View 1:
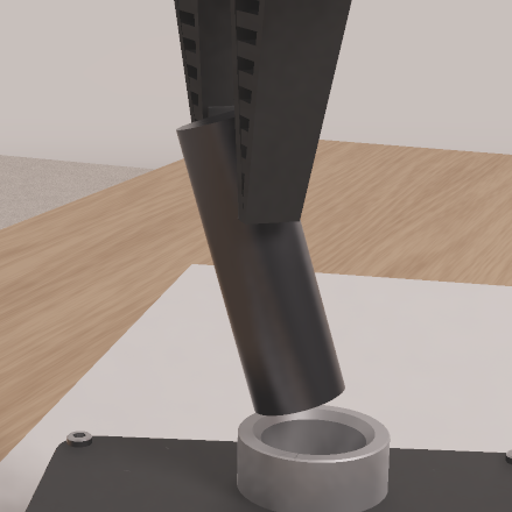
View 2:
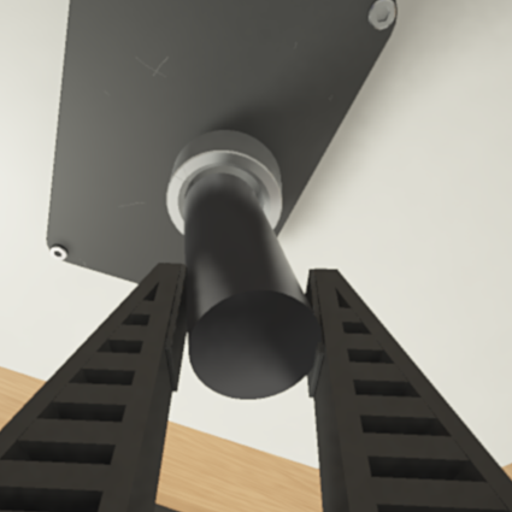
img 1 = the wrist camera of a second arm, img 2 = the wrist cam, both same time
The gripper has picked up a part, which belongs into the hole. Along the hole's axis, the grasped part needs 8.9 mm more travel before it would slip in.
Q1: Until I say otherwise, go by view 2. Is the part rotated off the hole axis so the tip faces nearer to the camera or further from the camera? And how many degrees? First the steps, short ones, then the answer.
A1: Tip at [221, 211]
50 mm back along its center line: [241, 293]
If it were straight, that would be at [206, 340]
The difference has a component of 42.8 px nearer to the camera
At about 3.32 px/mm, that's 42.8 / 3.32 = 12.9 mm
Its rear end leans asin(12.9 / 50) = 15° that way, so its tip points further from the camera
Answer: 15° further

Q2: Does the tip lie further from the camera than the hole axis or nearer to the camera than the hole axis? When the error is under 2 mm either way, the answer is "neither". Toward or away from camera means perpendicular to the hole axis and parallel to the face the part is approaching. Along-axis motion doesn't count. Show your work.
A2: View 2: tip at [221, 211], hole at [224, 206]
View 1: tip at [299, 397], hole at [313, 430]
Let g be the gap along the axis, d the offset away from view 2's camera, and s the offset to the right in view 2
s ≈ -0.7 mm
In view 2 it looks 1.5 mm out along the axis: 0.54 g + 0.84 d = 1.5
In view 1 it looks 7.6 mm out along the axis: 0.93 g + 0.1 d + 0.36 s = 7.6
Solving: g = 8.9 mm, d = -3.9 mm
Answer: Nearer

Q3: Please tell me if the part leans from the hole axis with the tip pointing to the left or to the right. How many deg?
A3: 7° left
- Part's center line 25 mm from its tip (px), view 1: [272, 297]
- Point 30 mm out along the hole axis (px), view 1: [317, 310]
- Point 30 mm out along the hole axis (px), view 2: [217, 268]
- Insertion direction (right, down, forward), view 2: [0.04, -0.72, 0.69]
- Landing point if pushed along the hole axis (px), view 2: [223, 195]
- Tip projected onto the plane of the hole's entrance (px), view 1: [298, 432]

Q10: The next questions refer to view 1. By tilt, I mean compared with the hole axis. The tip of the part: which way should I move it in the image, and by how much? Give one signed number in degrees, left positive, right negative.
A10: 16°
